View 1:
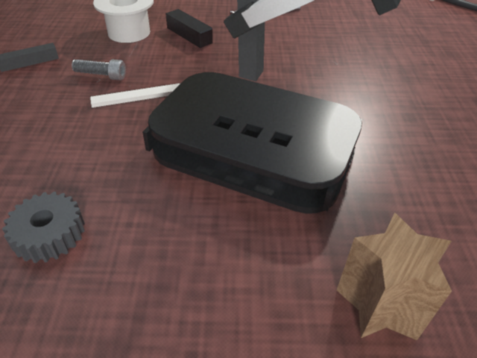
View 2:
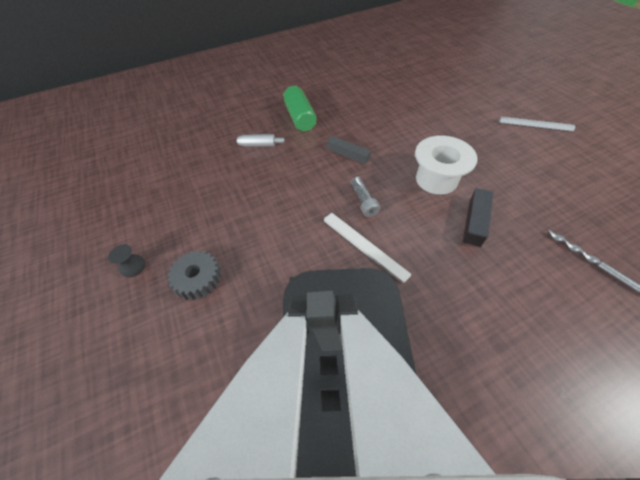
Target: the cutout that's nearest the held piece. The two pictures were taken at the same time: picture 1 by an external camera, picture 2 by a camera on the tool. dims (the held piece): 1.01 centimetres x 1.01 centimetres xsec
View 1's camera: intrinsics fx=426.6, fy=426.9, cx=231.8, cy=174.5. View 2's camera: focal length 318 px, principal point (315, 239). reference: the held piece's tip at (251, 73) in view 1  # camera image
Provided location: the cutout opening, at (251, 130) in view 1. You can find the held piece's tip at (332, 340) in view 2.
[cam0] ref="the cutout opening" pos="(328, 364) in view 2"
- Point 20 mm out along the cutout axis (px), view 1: (253, 102)
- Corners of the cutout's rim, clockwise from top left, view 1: (247, 123), (263, 127), (256, 137), (240, 132)
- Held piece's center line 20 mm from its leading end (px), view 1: (251, 41)
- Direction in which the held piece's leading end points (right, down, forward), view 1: [0.03, 0.64, 0.77]
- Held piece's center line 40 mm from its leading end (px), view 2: (321, 309)
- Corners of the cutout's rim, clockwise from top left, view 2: (319, 356), (337, 355), (338, 373), (320, 374)
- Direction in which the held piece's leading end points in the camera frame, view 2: [0.15, 0.56, 0.82]
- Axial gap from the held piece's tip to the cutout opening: 36 mm
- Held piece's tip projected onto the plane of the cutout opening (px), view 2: (332, 359)
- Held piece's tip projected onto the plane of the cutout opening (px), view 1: (249, 127)
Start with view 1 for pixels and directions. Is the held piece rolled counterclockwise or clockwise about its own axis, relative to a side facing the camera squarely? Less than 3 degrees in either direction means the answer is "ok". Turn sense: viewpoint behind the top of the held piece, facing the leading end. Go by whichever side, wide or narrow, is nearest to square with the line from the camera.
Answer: Clockwise
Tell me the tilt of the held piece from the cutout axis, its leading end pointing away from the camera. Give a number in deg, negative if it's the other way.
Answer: 5.8
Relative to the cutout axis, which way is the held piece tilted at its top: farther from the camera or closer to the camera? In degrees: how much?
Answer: Closer, 5.8 degrees
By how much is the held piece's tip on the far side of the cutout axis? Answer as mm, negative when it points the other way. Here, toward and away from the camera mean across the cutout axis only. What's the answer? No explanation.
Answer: 3
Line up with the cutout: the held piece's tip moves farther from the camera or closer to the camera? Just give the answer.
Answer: Closer
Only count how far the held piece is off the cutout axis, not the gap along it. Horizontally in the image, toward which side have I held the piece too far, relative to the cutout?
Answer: The left.
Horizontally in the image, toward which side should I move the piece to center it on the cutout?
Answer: The right.
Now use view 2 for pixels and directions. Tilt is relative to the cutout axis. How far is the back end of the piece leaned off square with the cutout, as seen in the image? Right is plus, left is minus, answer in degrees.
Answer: -6.1°
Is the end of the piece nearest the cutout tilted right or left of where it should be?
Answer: right
